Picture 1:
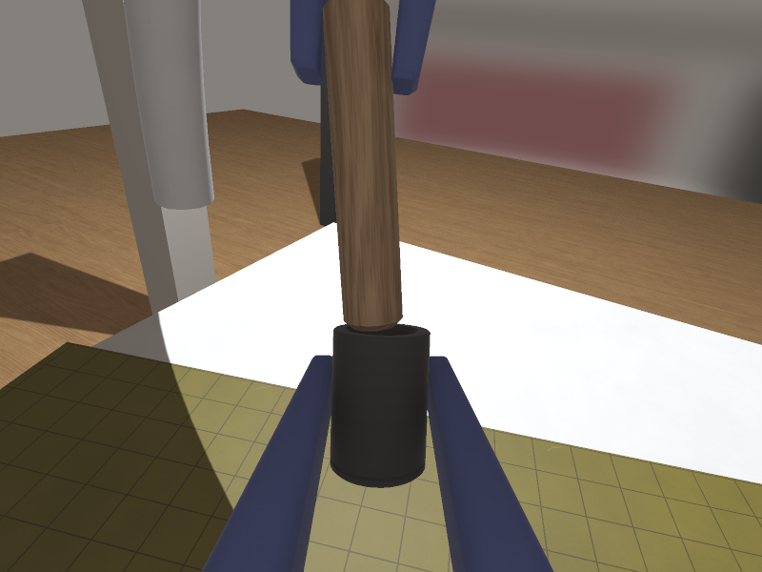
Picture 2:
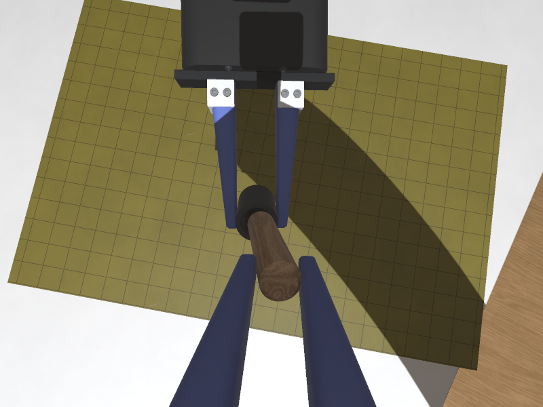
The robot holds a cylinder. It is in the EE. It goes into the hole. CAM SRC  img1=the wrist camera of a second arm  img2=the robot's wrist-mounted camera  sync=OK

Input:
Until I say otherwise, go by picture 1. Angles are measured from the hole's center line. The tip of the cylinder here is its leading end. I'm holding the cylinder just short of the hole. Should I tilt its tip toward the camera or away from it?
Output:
Toward the camera.
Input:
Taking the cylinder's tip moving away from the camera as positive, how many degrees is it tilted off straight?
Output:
8°
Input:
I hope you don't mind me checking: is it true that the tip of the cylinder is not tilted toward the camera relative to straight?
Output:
Yes
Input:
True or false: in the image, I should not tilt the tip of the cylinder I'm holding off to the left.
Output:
False
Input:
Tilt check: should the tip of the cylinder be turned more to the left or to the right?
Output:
left
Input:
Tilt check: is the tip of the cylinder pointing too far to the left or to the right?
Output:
right
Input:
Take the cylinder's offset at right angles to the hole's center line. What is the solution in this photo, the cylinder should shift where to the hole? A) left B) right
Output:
B
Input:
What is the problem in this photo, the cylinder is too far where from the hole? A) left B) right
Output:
A
